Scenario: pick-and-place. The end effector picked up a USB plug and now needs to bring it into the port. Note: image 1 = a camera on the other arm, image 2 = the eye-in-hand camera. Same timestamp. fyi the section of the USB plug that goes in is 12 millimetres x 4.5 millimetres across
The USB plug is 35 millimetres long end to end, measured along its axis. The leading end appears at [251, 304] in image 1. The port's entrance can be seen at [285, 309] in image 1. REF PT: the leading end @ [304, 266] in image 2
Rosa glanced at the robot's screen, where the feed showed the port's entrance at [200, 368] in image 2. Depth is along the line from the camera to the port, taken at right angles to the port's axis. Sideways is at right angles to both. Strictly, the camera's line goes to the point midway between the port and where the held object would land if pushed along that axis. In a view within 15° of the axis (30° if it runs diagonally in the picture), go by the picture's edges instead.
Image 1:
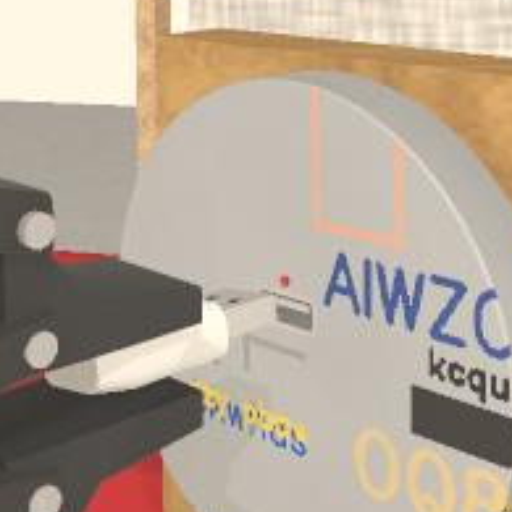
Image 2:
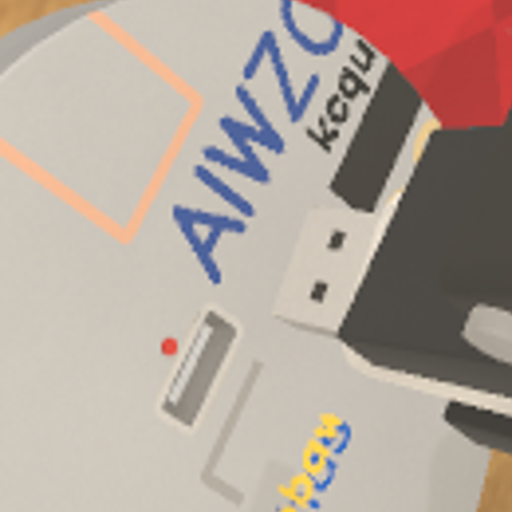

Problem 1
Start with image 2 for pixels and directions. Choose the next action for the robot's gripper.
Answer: Swing the USB plug's back end 2° up in the image, pivoting on its leading end. Turn it 9° clockwise, as seen from its back end. Move the USB plug 12.6 mm down in the image and 4.0 mm away from the camera. Then guide it straight in.
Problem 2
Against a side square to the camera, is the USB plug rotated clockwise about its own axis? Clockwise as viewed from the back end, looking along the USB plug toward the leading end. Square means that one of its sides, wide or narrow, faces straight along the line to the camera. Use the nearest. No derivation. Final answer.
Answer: Yes
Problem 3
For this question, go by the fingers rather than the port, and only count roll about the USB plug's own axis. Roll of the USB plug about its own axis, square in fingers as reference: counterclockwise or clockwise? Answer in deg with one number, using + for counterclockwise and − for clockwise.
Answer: 9
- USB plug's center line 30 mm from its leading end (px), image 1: [96, 356]
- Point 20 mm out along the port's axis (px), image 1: [202, 339]
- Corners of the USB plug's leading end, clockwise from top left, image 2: [309, 203], [338, 220], [300, 330], [269, 315]
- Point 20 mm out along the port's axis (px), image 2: [319, 398]
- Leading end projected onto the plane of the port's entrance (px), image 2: [192, 252]
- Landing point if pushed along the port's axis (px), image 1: [330, 277]
